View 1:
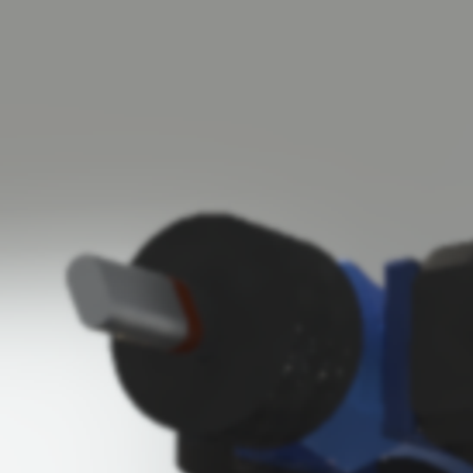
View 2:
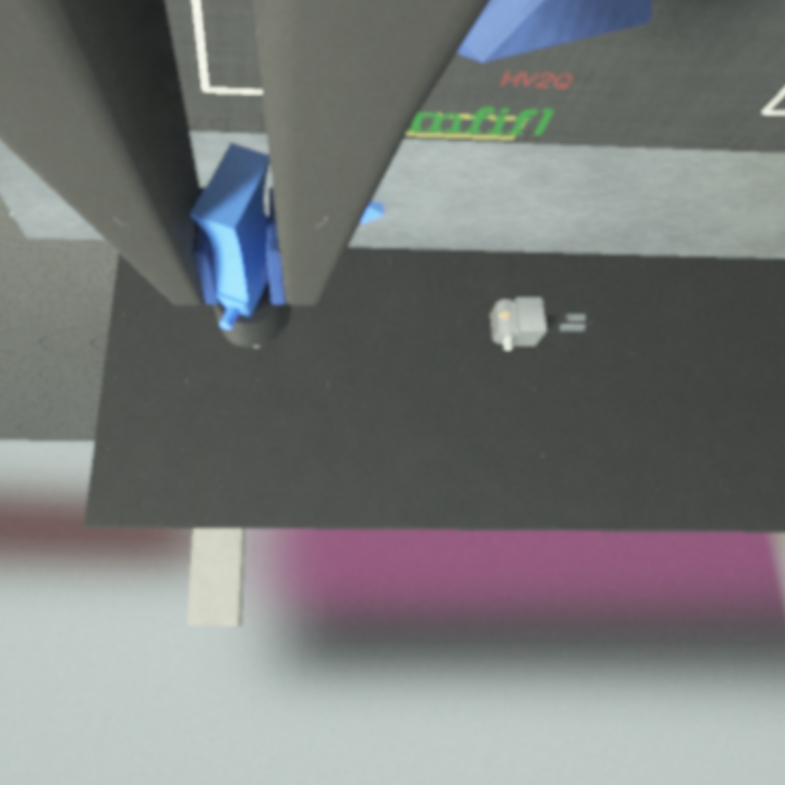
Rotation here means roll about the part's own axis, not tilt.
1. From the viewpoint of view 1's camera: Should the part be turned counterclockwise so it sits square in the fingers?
no

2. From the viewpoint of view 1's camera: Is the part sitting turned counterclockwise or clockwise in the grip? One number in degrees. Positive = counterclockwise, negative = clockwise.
21

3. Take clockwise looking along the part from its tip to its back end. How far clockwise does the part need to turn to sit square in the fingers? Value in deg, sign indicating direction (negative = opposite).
21

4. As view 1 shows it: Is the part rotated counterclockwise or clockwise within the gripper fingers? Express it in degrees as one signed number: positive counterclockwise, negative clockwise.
21
